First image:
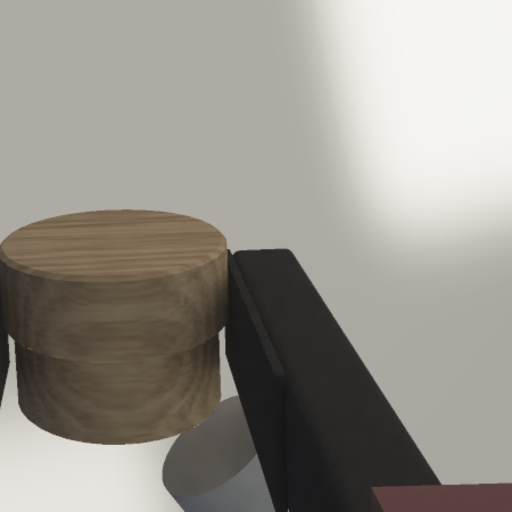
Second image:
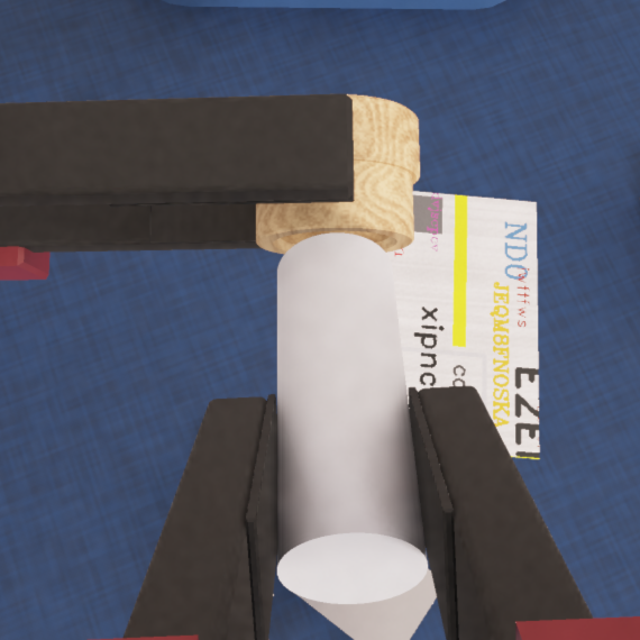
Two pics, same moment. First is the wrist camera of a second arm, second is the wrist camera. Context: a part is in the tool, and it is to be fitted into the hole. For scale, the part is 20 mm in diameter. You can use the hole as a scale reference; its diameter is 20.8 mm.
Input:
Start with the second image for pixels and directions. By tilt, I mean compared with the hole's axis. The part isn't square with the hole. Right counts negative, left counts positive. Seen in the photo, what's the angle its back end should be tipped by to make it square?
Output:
2°
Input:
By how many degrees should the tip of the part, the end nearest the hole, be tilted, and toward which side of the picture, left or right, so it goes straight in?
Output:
2° to the right
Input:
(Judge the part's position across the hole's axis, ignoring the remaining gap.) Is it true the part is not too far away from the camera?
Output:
Yes
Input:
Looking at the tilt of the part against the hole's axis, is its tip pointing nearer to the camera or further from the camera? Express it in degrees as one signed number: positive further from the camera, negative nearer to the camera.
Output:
34
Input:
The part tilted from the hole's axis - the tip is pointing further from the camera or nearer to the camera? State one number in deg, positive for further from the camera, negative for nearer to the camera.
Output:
34
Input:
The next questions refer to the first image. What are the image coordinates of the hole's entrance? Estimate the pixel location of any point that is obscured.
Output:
(119, 395)
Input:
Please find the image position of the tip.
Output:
(216, 443)
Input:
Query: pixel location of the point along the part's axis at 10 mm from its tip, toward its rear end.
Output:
(255, 491)
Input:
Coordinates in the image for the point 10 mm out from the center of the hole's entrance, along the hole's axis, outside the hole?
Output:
(122, 458)
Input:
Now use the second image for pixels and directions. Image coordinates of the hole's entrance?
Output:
(334, 243)
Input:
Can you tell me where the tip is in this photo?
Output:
(334, 274)
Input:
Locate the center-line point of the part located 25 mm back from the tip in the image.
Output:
(341, 391)
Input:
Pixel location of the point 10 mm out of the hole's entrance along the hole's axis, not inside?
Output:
(335, 295)
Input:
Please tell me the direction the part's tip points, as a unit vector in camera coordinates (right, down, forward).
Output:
[-0.01, -0.70, 0.72]
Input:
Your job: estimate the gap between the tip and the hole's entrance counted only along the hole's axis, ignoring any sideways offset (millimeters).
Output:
8.2
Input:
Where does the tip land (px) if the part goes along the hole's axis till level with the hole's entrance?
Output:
(333, 228)
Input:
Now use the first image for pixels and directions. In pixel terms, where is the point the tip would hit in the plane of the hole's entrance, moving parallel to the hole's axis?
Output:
(214, 391)
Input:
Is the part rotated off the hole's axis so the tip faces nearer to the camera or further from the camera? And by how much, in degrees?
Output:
5° nearer
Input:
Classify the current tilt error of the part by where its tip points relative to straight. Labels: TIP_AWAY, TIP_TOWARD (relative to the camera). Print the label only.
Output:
TIP_TOWARD
